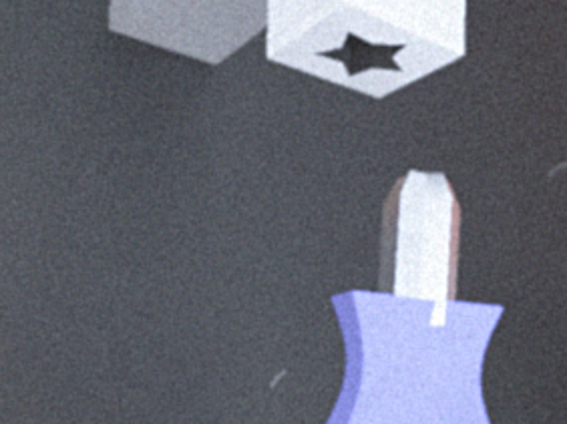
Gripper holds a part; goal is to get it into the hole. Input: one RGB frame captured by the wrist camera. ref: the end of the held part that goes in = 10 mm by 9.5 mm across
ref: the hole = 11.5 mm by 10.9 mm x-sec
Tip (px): (424, 178)
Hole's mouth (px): (364, 56)
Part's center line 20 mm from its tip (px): (415, 333)
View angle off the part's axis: 74°
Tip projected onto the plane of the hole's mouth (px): (425, 89)
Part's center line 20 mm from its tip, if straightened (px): (422, 333)
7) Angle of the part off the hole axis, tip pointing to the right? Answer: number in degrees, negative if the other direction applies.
3
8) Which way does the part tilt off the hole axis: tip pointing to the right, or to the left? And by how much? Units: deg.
Right, 3°
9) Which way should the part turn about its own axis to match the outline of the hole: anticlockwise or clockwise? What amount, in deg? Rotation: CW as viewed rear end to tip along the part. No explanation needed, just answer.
Clockwise, 18°
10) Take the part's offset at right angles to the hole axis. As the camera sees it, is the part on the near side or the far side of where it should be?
the far side
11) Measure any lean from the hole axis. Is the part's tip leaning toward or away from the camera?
It's leaning toward the camera.
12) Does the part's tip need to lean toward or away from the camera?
It needs to lean away from the camera.
